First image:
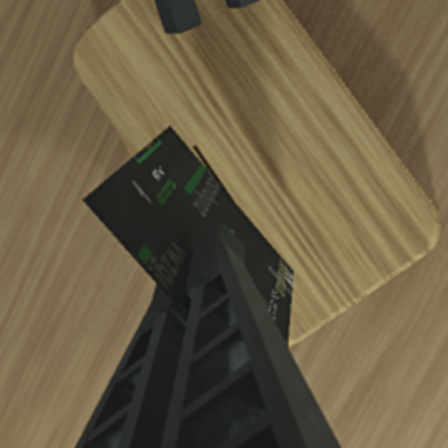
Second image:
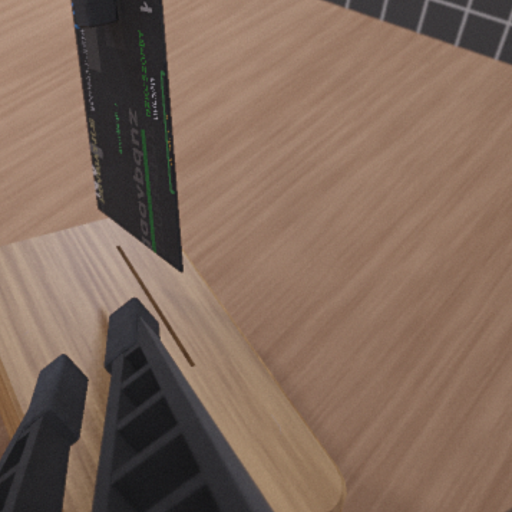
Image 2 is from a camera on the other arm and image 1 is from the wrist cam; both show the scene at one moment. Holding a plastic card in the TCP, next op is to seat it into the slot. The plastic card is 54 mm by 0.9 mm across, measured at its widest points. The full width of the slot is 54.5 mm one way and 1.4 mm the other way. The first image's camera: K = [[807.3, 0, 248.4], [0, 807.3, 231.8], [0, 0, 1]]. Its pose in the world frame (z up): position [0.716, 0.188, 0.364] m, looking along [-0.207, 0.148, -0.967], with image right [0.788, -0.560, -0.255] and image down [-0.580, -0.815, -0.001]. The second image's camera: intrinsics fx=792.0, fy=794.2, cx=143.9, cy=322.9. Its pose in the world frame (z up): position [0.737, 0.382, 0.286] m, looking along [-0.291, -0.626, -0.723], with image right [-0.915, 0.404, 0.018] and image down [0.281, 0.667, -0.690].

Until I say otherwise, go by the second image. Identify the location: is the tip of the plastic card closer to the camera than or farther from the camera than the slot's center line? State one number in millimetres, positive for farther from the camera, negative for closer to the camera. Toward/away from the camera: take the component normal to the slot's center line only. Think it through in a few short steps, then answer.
The second image: tip at [136, 238], slot at [152, 301]
The first image: tip at [232, 200], slot at [241, 214]
Let g be the gap along the axis, d the offset away from the second image's camera, and s the offset to the right in the second image
s ≈ -5.1 mm
In the second image it looks 17.0 mm out along the axis: 0.71 g + 0.7 d + 0.01 s = 17.0
In the first image it looks -3.8 mm across the axis (down is positive): 0.96 d + 0.27 s = -3.8
Solving: g = 26.5 mm, d = -2.5 mm
Final answer: -2.5
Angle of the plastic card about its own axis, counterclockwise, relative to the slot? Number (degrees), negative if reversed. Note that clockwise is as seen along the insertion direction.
2
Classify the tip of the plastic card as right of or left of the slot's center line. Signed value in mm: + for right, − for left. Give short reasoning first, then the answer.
Tip at [136, 238], slot at [152, 301]
Gap along the axis ≈ 26.5 mm
Pushed straight in, it lands at [135, 307]
Its miss has a component of 17.3 px left
Scale that way ≈ 3.39 px/mm
Offset = 17.3 / 3.39 = 5.1 mm
Final answer: -5.1
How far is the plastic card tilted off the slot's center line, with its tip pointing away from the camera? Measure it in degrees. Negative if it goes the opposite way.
-18
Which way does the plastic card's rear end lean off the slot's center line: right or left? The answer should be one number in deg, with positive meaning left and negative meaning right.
7
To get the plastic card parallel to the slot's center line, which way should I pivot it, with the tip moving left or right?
left
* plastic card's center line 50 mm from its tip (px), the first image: [210, 253]
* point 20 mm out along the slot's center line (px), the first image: [223, 213]
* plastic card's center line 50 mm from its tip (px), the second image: [115, 44]
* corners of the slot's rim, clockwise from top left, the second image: [116, 248], [120, 247], [194, 363], [189, 364]
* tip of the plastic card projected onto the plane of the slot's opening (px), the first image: [255, 203]
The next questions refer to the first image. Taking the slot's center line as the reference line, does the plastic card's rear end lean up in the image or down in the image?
down
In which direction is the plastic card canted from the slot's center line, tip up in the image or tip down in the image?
up
